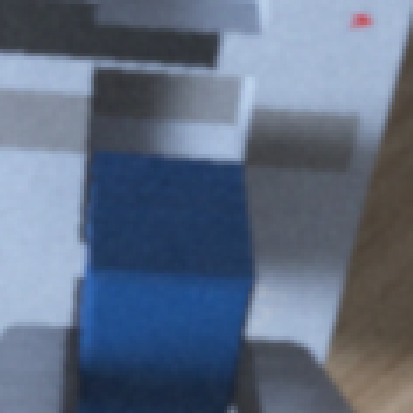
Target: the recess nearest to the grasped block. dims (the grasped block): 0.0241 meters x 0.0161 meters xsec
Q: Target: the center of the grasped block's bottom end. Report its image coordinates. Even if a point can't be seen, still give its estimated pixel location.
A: (158, 234)
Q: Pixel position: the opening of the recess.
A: (162, 164)
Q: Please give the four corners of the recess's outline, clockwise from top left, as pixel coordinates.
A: (92, 65), (256, 77), (225, 253), (77, 243)
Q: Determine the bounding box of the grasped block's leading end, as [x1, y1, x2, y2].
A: [88, 151, 233, 309]
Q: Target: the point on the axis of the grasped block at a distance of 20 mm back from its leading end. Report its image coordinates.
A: (160, 366)
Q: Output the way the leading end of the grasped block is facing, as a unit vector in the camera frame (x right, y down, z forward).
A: [-0.01, -0.55, 0.83]
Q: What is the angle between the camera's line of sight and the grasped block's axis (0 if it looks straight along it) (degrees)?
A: 41.0°
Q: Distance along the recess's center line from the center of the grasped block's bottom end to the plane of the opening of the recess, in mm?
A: 7.5 mm
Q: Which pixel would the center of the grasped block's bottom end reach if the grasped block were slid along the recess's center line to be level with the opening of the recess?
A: (157, 193)
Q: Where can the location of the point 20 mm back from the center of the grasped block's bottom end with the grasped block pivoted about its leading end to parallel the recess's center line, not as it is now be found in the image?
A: (160, 366)
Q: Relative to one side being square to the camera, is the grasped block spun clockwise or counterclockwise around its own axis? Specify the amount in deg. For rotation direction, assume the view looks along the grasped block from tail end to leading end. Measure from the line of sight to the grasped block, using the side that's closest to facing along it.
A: clockwise, 6.5°
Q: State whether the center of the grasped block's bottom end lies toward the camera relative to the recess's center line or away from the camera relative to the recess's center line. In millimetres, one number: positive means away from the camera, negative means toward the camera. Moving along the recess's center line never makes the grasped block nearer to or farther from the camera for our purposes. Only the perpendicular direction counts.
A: 4.3
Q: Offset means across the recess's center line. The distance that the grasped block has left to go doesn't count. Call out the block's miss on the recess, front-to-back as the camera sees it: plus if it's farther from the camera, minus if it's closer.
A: +4.3 mm
